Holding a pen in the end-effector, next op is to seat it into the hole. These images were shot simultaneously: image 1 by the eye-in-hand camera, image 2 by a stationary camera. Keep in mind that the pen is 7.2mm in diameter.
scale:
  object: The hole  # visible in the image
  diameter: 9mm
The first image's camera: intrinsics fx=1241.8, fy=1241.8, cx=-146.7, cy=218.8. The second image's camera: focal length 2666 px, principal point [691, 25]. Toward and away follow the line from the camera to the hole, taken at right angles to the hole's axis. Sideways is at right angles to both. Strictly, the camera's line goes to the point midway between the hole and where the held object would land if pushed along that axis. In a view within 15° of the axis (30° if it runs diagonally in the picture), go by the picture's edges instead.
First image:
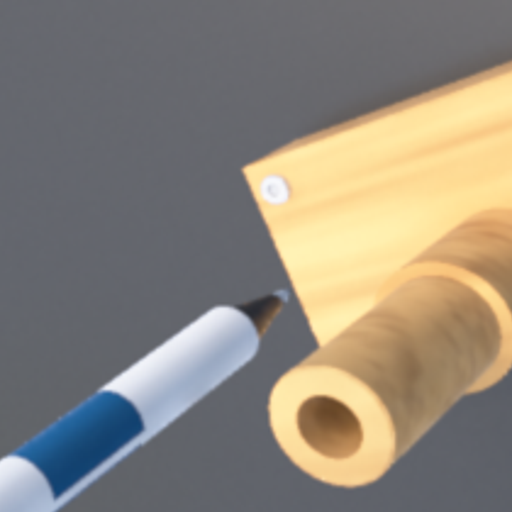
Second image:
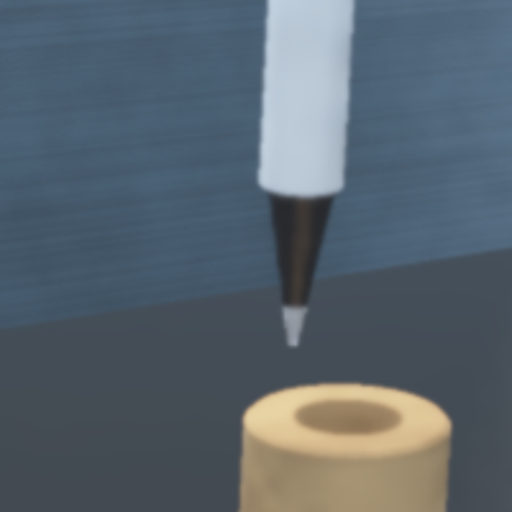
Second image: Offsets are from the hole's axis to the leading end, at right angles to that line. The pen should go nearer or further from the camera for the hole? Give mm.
Nearer, 18 mm.

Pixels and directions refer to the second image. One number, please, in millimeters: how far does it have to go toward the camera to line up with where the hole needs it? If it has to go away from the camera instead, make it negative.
+18 mm

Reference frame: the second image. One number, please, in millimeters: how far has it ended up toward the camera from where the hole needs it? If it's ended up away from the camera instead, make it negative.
-18 mm

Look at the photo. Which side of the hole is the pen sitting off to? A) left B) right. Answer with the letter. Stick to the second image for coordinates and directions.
A

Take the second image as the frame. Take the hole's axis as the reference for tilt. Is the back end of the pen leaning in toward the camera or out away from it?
toward

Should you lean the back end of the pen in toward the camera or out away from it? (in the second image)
away
